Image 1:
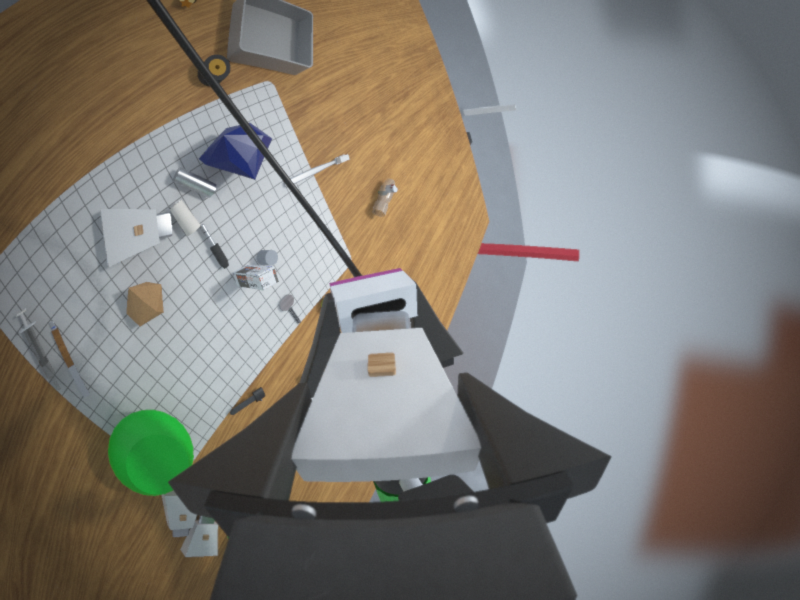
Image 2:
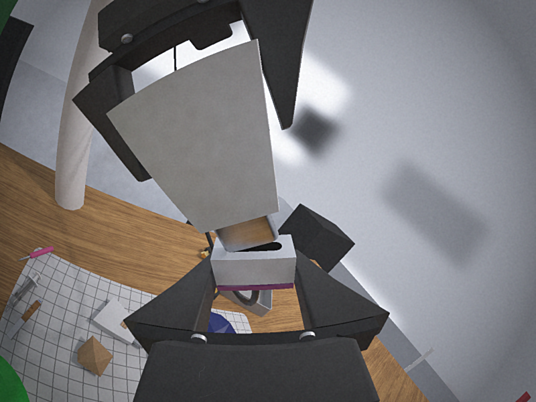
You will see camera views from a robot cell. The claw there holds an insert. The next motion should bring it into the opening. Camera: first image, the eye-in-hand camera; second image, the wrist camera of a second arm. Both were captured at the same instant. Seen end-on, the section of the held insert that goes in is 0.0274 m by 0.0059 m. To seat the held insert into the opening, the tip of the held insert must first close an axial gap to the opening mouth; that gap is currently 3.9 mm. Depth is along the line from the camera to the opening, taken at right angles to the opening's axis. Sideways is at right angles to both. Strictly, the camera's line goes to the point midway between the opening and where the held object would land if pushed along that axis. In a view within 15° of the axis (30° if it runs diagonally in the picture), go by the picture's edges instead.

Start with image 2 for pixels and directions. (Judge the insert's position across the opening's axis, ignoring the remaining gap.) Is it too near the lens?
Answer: Yes

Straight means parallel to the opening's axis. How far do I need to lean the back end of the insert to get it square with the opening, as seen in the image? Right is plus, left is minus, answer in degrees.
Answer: 17°

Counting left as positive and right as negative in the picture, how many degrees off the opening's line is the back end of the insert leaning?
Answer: 17°

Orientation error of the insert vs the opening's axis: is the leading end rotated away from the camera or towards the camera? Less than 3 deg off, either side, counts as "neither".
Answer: away

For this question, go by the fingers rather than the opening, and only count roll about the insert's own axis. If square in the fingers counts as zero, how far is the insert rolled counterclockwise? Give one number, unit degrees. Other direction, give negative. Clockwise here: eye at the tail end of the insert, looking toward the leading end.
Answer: 0

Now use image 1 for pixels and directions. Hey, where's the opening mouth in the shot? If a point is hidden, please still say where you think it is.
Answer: [379, 309]

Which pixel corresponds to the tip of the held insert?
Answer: [381, 316]

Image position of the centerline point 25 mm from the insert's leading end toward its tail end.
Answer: [382, 352]

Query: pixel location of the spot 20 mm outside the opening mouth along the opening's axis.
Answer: [392, 330]

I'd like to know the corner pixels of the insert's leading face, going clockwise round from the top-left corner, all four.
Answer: [354, 314], [407, 310], [407, 319], [355, 323]

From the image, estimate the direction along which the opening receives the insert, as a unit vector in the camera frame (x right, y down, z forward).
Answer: [-0.35, -0.45, 0.83]

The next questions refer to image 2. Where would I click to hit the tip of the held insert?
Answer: [251, 243]

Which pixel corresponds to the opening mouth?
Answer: [253, 246]

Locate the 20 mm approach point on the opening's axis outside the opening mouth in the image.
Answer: [250, 211]

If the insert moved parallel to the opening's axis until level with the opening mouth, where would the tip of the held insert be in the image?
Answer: [252, 249]

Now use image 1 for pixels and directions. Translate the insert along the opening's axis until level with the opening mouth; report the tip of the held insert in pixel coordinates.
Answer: [378, 313]

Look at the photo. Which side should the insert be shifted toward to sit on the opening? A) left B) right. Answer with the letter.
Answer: B

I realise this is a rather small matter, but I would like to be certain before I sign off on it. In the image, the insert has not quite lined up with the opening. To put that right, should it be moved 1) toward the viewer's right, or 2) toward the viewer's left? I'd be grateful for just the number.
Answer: 1
